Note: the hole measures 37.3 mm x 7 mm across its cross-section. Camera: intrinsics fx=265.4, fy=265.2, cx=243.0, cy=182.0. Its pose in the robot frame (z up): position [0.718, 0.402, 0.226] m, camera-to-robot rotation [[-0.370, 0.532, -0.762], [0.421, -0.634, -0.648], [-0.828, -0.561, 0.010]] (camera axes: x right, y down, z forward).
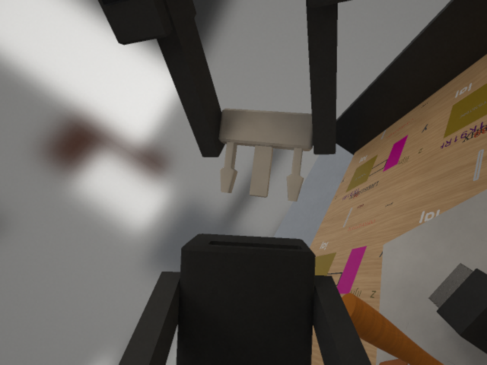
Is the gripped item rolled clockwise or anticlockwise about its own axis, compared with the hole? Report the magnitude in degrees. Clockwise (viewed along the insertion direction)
8° clockwise
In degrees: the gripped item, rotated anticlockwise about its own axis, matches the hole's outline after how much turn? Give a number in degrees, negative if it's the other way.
8
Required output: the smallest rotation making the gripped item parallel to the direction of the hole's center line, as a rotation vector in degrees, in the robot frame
[3, 3, 0]
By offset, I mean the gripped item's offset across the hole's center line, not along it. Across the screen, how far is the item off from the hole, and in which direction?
0.7 mm to the right
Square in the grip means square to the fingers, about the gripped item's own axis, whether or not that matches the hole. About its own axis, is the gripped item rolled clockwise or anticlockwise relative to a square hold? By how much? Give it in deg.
8° anticlockwise
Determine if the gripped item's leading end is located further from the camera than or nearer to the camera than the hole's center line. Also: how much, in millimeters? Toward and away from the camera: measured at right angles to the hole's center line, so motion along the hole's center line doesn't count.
8.1 mm further
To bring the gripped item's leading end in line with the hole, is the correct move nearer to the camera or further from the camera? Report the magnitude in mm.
8.1 mm nearer
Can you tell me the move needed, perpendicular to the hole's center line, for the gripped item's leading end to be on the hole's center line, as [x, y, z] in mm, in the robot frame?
[6.4, 4.8, 0.9]
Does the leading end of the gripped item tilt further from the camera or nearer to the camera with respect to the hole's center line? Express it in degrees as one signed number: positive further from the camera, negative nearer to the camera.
0
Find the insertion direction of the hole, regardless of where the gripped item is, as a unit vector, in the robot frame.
[0.56, -0.64, -0.53]
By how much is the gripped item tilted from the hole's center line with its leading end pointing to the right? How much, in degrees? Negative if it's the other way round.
-4
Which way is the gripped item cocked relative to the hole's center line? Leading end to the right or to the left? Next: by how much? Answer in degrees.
4° left
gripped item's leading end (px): (258, 196)
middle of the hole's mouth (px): (254, 245)
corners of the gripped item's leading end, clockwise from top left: (220, 192), (224, 192), (296, 201), (296, 201)
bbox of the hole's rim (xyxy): [207, 240, 302, 249]
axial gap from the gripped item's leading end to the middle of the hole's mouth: 19.4 mm
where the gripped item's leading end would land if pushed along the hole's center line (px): (256, 241)
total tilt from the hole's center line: 4°
